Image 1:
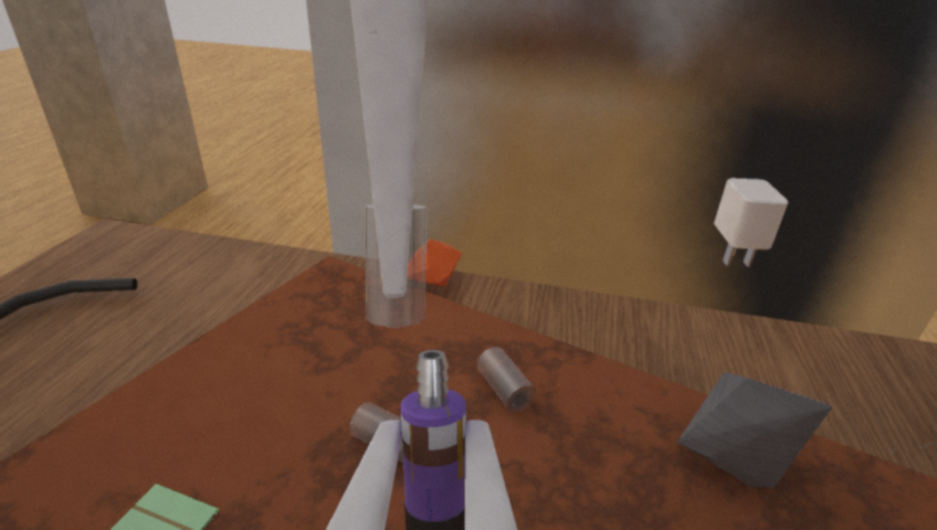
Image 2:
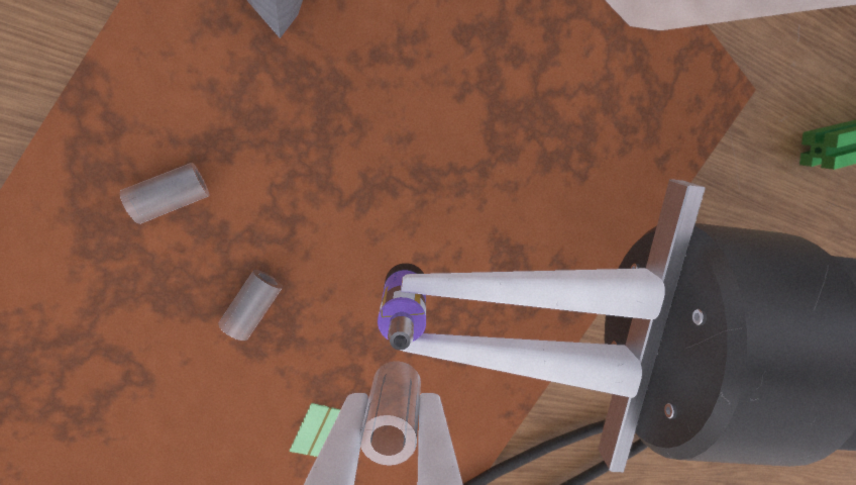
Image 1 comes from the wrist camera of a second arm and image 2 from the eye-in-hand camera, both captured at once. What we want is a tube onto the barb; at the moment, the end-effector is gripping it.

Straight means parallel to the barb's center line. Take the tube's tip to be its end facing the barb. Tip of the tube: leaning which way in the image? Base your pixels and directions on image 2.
Right
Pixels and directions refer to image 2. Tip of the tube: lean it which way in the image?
Left
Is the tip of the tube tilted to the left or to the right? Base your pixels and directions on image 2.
The tip is tilted to the right.
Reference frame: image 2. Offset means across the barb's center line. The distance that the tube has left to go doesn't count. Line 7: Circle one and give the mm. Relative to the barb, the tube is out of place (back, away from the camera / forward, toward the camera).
Back, away from the camera, 8.3 mm
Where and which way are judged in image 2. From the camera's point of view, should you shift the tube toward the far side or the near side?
The near side
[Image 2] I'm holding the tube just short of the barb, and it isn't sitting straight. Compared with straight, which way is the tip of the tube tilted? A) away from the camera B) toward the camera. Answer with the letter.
A
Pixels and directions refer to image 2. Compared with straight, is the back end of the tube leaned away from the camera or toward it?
Toward the camera
